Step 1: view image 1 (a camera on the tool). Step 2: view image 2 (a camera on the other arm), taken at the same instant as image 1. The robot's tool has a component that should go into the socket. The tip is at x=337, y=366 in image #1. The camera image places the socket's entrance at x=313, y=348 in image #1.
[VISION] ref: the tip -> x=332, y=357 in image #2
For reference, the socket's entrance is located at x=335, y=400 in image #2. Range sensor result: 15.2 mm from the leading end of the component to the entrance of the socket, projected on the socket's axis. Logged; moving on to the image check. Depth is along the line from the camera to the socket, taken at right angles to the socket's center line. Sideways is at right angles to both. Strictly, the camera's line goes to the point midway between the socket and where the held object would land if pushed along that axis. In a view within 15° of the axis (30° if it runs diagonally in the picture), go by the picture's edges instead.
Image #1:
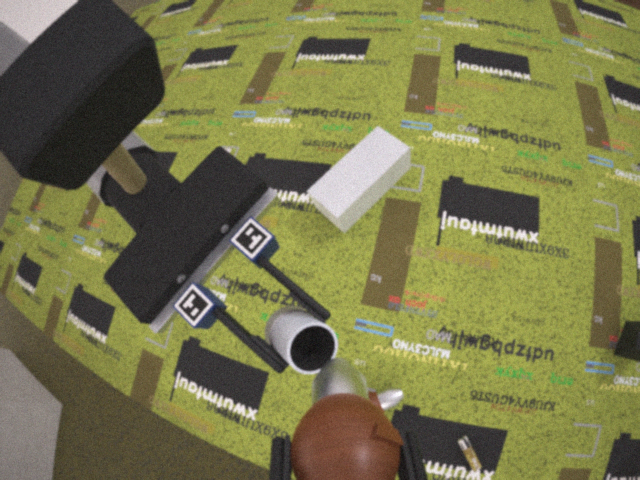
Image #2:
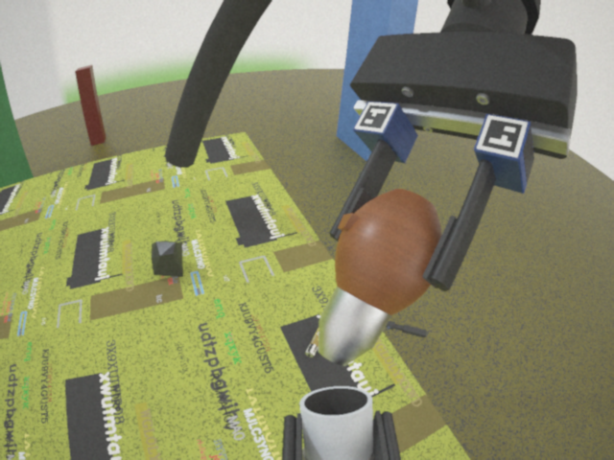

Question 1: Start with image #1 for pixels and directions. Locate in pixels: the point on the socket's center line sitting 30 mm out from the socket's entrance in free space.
x=343, y=371

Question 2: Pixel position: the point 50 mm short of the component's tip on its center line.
x=346, y=466

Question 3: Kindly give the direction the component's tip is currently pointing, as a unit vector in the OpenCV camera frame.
[-0.03, -0.43, 0.90]

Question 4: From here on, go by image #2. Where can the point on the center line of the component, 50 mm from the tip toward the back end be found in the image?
x=396, y=239

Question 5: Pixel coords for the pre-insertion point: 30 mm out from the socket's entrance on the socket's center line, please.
x=330, y=323

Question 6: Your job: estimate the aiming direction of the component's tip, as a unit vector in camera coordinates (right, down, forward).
[-0.47, 0.88, -0.07]

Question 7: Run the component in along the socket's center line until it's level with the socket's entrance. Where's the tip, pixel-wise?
x=334, y=393

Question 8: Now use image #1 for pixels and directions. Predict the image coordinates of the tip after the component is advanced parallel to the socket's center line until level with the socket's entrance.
x=322, y=356

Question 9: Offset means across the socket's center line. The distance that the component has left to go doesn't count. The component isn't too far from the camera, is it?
Yes, it is.
